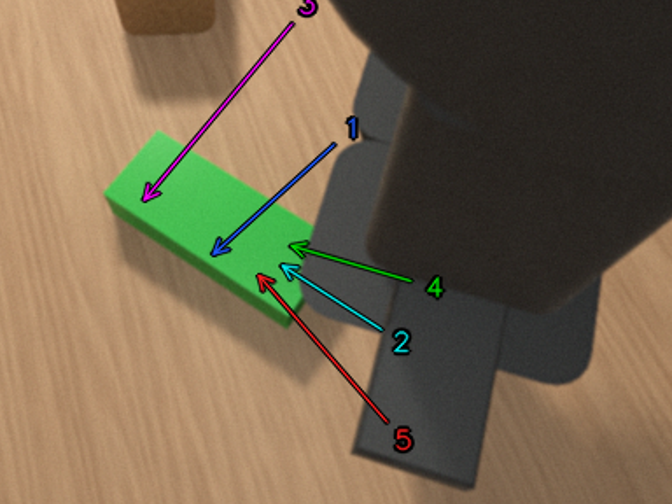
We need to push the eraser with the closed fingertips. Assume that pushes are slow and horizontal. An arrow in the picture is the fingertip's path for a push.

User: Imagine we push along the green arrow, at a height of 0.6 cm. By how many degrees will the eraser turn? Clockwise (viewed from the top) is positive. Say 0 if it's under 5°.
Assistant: 0
